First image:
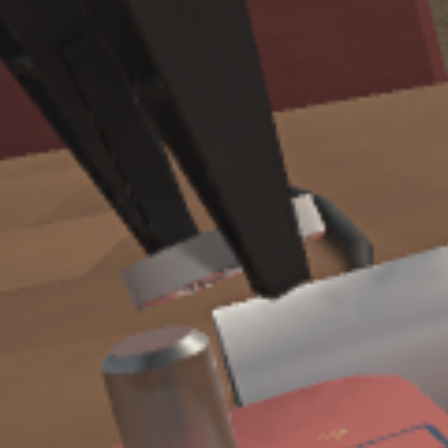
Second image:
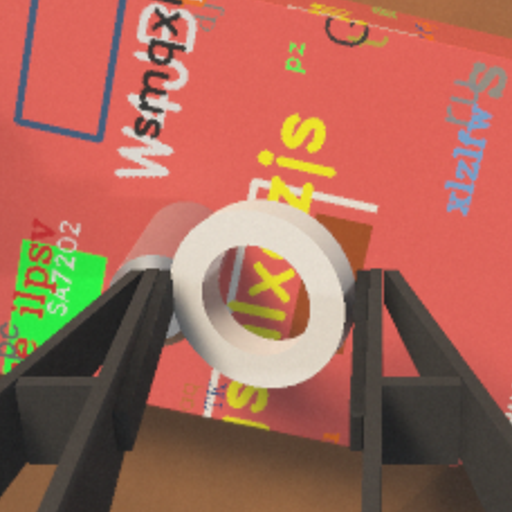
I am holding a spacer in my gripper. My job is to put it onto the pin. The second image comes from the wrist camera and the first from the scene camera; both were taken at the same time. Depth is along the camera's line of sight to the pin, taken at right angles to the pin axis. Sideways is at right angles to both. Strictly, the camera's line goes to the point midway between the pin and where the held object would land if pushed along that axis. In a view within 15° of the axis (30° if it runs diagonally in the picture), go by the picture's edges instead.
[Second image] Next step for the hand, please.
Tilt the spacer's rear end 15° right and 9° towards the camera, pivoting on its leading end. Move the spacer 12 mm left and 11 mm away from the camera. Then guide it straight on.
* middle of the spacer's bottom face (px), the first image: x=232, y=272
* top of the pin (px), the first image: x=151, y=340
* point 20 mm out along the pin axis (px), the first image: x=101, y=167
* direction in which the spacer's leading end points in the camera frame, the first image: [0.39, 0.92, 0.04]
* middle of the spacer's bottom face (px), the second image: x=270, y=287
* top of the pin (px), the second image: x=153, y=305
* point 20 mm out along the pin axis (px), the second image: x=119, y=371
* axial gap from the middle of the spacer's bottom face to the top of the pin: 8 mm
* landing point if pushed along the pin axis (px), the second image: x=276, y=264
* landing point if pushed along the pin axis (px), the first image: x=252, y=343
